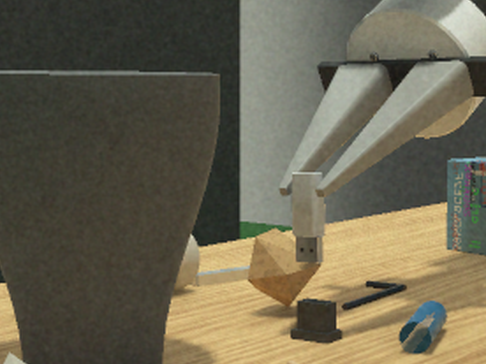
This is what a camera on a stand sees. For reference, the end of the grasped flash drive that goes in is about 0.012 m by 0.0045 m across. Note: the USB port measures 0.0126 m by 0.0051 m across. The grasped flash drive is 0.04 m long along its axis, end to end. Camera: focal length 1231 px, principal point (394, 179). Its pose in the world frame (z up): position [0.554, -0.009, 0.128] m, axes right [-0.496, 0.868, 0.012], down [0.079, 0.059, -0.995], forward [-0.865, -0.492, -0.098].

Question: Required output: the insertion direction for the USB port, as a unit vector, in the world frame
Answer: [0.00, 0.00, -1.00]
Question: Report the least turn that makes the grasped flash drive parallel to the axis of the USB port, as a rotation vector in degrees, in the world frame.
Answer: [-2, 0, 0]
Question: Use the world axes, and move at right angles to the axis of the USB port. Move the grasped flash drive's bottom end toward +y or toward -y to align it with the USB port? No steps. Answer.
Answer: +y
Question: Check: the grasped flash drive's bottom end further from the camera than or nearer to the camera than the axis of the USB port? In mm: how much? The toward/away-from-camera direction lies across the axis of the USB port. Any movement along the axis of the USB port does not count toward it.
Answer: Unclear from this view: probably between 13.0 mm nearer and 4.0 mm further. I'd look again from closer, or from another side.
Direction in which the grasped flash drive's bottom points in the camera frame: [0.02, 1.00, 0.08]
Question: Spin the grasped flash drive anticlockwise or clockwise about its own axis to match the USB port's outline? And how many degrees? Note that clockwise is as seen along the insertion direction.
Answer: Hard to tell from this view: probably between 11 deg clockwise and 20 deg anticlockwise. A closer look or another angle would help.
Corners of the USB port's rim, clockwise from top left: (302, 300), (308, 299), (331, 302), (325, 303)
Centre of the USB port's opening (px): (316, 301)
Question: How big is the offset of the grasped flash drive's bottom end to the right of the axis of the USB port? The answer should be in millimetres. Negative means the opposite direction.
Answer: -3.4
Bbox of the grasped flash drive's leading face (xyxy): [295, 260, 323, 263]
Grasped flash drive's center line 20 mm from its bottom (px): (308, 218)
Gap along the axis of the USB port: 18.1 mm
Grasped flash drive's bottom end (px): (309, 262)
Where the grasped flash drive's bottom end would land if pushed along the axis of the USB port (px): (309, 301)
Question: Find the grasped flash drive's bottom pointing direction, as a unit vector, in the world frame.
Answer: [0.00, 0.04, -1.00]
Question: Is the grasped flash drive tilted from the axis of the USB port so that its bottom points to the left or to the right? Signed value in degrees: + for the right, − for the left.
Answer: +2
